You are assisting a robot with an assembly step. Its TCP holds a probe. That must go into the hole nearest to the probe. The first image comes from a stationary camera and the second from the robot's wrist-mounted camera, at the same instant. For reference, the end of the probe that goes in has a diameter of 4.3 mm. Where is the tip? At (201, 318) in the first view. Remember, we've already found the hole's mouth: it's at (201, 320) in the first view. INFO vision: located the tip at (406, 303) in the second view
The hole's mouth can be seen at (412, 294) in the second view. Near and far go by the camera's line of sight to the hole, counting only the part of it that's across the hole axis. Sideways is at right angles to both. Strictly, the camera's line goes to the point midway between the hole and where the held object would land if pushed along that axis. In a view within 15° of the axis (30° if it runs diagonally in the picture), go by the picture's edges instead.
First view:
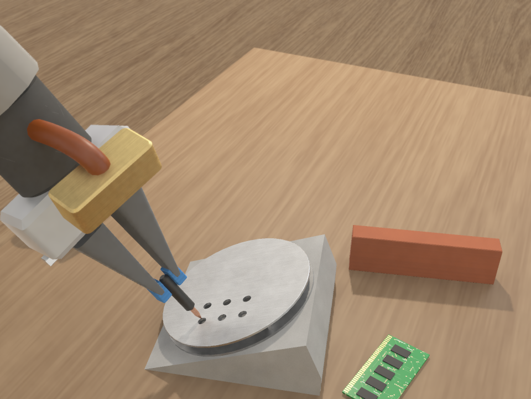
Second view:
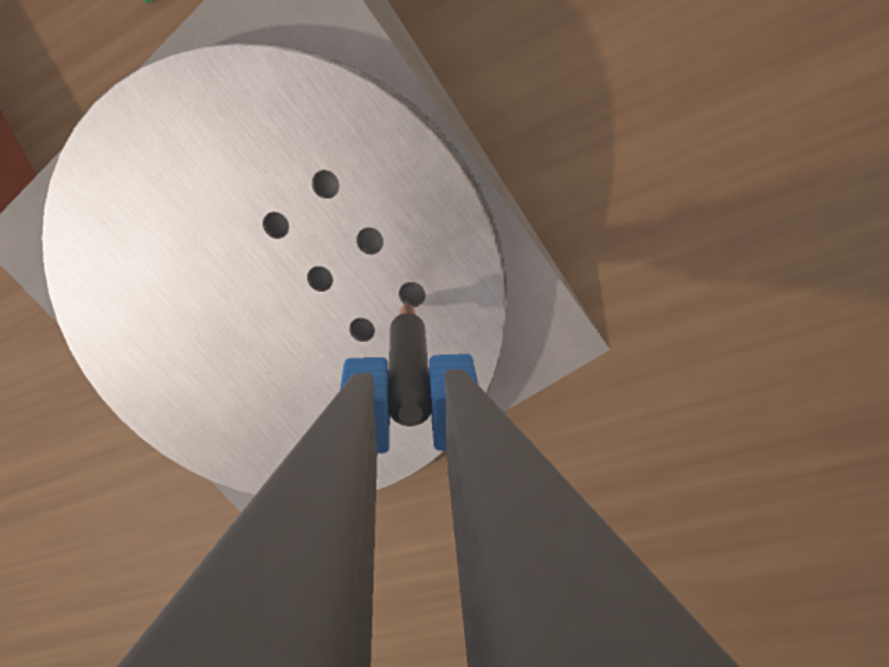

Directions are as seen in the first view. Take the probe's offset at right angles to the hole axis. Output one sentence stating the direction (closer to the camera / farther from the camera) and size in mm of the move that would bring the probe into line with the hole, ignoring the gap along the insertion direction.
Move it 2.7 mm closer to the camera.
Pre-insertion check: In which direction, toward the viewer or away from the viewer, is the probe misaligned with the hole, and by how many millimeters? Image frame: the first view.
Away from the viewer, 2.7 mm
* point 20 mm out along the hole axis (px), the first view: (191, 302)
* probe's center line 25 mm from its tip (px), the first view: (183, 299)
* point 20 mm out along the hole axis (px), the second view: (397, 321)
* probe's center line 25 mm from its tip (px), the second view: (408, 347)
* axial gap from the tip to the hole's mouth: 0.2 mm
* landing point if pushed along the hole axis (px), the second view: (406, 302)
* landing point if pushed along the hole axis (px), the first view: (201, 318)
